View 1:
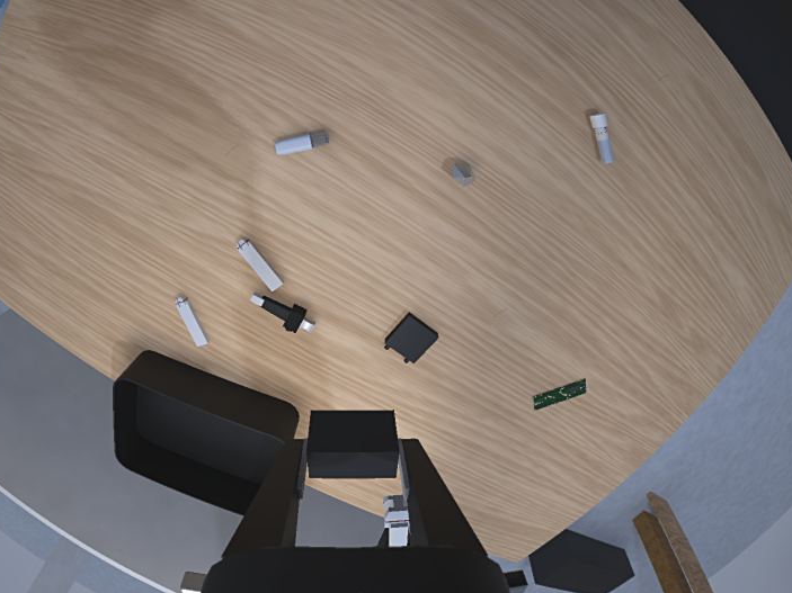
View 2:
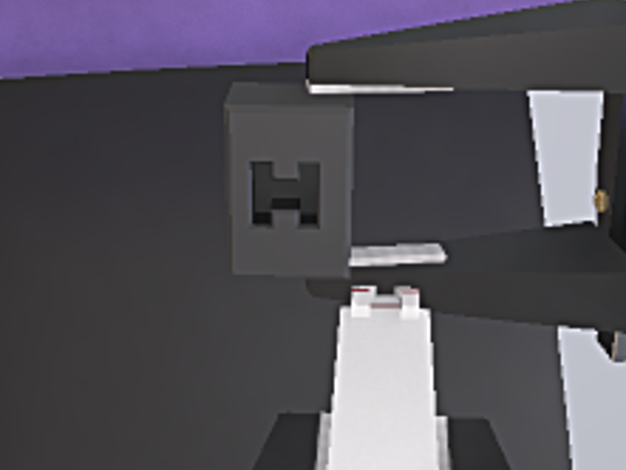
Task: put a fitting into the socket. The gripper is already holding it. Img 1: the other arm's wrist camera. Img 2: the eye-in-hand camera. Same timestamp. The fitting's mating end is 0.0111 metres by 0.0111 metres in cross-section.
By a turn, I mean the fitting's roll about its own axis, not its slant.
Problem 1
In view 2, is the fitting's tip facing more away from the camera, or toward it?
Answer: Away
